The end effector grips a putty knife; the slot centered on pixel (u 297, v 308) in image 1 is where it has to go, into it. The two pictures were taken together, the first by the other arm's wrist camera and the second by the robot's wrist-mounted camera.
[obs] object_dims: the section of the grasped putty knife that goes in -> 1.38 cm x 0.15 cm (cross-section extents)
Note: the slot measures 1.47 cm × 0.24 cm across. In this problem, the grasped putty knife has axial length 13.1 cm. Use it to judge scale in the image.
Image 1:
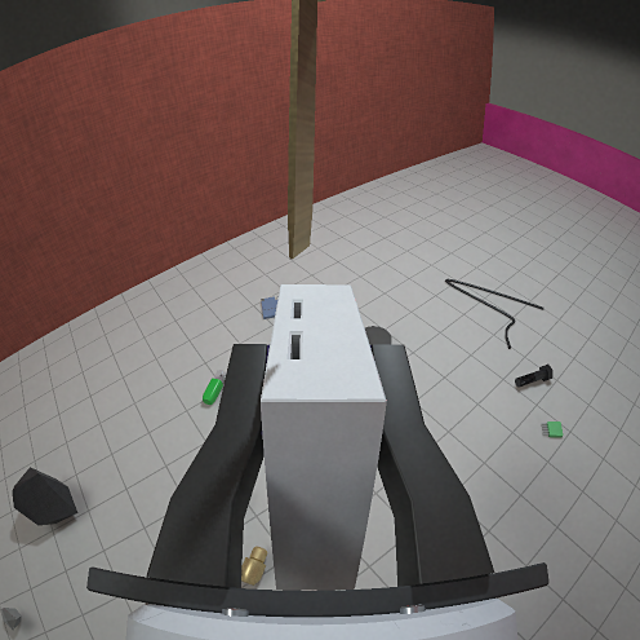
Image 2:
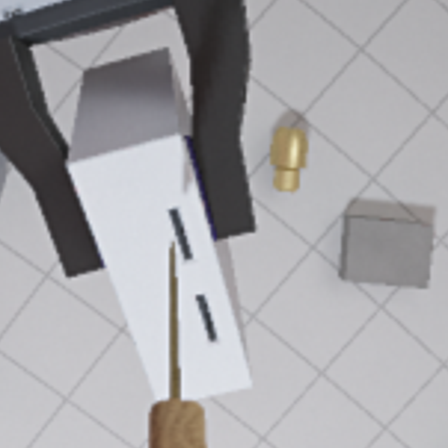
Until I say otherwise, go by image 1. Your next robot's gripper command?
Turn the putty knife 16 deg counterclockwise, as seen from its rear end. Shift the putty knife 0.8 mm left and 31.0 mm away from the camera. Then push it straight in.
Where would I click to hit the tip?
(300, 251)
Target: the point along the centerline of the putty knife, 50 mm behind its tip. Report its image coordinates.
(305, 28)
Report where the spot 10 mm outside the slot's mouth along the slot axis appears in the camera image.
(297, 278)
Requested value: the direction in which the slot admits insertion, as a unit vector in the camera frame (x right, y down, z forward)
[0.00, 0.91, 0.41]
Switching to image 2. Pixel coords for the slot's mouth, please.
(207, 319)
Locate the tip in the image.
(171, 267)
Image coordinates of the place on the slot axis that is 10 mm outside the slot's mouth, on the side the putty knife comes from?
(209, 341)
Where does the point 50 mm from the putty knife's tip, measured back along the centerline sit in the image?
(175, 408)
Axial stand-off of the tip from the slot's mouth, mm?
26.2 mm
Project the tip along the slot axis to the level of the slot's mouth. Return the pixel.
(168, 215)
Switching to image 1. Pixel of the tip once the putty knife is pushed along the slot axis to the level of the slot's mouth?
(300, 355)
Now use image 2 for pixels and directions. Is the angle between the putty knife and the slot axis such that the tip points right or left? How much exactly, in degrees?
right, 1 deg
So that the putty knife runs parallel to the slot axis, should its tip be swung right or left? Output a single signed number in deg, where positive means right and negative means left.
-1
